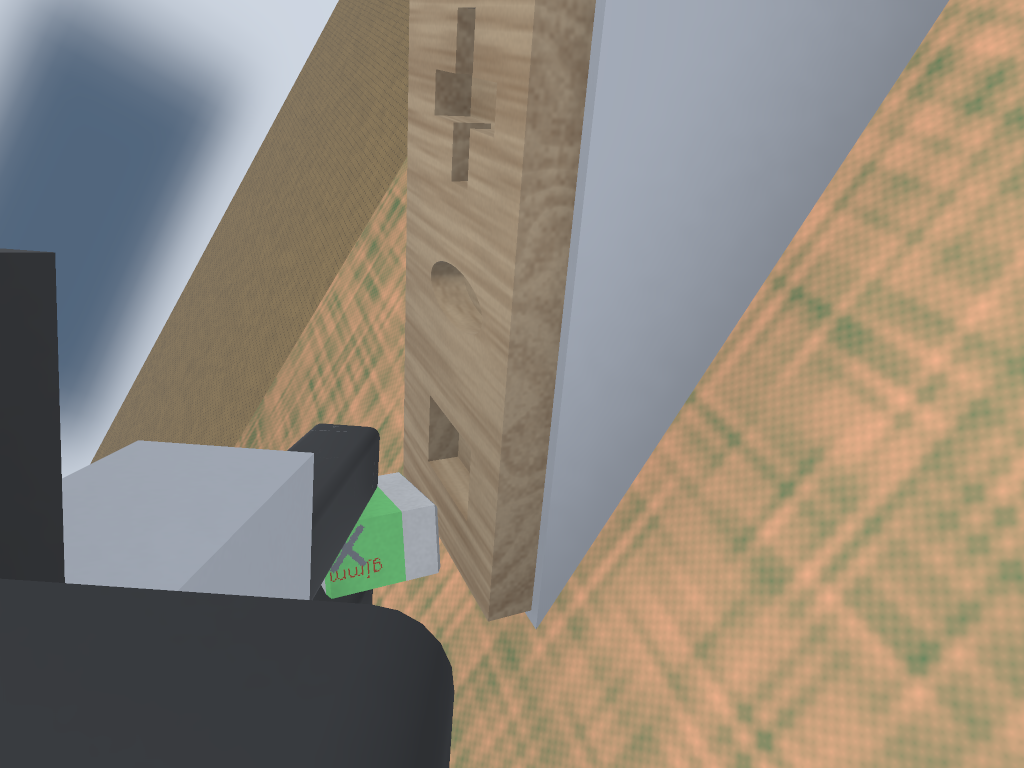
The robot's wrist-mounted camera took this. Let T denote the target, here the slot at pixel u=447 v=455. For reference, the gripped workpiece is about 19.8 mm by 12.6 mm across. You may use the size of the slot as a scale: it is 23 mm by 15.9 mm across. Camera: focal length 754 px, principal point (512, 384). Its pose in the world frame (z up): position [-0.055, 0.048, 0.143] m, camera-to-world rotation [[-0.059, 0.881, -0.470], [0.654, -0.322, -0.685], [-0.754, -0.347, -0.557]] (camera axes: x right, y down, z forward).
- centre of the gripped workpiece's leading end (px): (421, 519)
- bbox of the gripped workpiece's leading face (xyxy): [403, 475, 440, 567]
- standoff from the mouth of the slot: 9.0 mm
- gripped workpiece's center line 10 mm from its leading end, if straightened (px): (367, 529)
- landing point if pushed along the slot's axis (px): (466, 510)
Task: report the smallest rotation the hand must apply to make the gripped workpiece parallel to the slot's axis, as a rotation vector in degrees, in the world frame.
[1, -1, -1]
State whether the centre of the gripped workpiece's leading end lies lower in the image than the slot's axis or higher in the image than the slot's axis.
lower
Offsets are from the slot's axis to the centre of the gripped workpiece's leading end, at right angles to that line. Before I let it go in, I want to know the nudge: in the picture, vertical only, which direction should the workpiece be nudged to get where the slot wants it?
Up
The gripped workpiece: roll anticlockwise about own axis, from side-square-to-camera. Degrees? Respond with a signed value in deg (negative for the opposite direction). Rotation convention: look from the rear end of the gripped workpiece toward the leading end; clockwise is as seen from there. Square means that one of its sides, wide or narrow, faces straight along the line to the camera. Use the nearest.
-23
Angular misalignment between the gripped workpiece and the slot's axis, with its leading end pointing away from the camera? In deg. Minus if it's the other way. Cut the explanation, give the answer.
1
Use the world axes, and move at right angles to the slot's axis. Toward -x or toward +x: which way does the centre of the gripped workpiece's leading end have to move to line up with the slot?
-x
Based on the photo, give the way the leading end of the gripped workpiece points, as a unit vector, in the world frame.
[-0.36, 0.33, -0.87]
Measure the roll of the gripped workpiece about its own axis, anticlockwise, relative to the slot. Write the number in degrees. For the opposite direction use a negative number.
14
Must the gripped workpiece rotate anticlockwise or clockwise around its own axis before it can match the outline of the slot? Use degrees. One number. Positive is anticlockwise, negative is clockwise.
-14
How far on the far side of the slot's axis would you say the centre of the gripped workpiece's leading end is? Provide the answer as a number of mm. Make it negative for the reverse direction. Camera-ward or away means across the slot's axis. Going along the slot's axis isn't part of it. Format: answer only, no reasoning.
-5.7
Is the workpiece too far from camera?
No
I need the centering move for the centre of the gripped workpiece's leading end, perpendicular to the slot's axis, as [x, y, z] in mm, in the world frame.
[-11.4, -4.0, 2.8]
